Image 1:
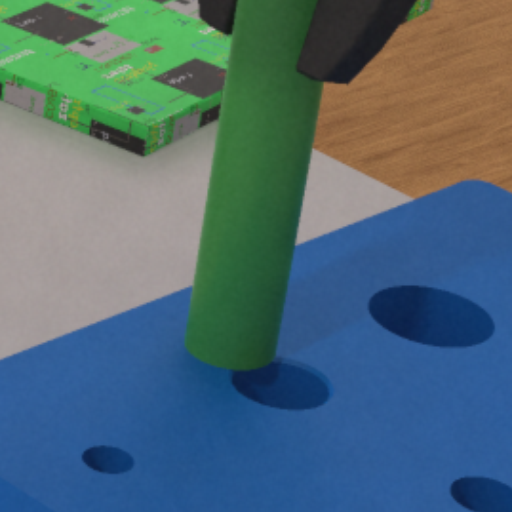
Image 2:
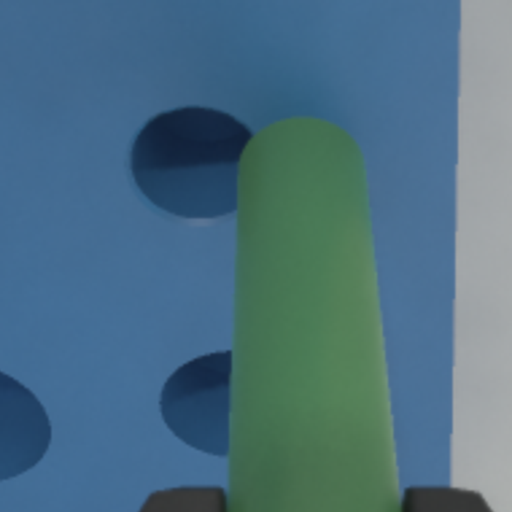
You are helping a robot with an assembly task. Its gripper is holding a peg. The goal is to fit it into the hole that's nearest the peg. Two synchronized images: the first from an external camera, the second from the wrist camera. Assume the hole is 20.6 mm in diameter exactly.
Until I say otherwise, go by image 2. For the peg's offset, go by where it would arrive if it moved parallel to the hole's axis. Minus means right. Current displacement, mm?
-16 mm
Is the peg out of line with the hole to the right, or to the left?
right
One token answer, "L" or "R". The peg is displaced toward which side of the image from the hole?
R
